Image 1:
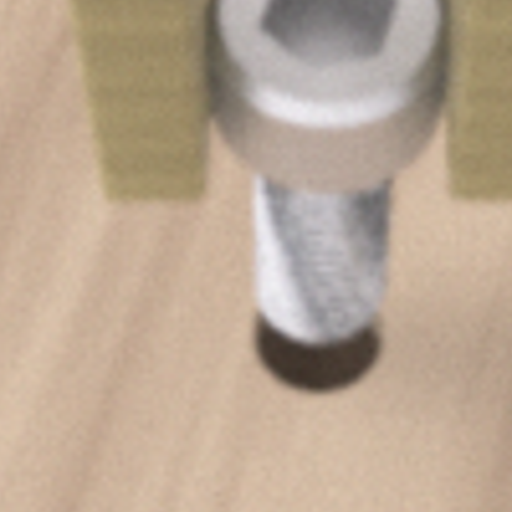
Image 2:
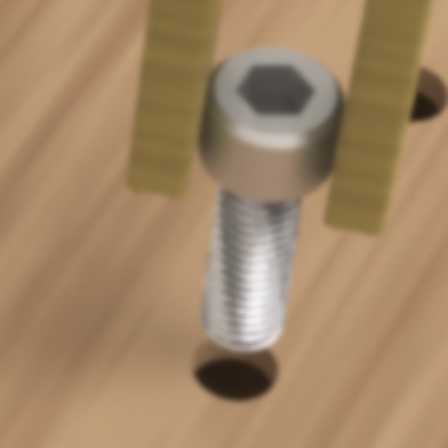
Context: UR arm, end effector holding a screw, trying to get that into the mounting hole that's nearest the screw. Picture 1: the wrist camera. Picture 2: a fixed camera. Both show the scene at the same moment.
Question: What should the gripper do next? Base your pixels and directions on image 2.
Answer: It's lined up and straight, so push it straight in.
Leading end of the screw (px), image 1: (320, 287)
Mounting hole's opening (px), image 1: (318, 333)
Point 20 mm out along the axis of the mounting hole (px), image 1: (320, 186)
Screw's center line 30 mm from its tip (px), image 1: (328, 31)
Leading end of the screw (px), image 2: (241, 321)
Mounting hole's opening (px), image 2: (235, 367)
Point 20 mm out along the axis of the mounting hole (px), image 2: (257, 230)
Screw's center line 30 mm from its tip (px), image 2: (273, 104)
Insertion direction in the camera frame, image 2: [-0.03, 0.66, 0.75]
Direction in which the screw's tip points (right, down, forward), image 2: [-0.03, 0.66, 0.75]
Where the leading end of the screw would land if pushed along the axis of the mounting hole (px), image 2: (233, 367)
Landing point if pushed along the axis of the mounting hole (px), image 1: (320, 333)

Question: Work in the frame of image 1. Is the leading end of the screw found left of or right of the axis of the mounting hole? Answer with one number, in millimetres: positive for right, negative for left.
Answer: 0.1

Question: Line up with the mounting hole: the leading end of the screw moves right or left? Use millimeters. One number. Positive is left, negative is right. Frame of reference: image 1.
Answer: 0.1
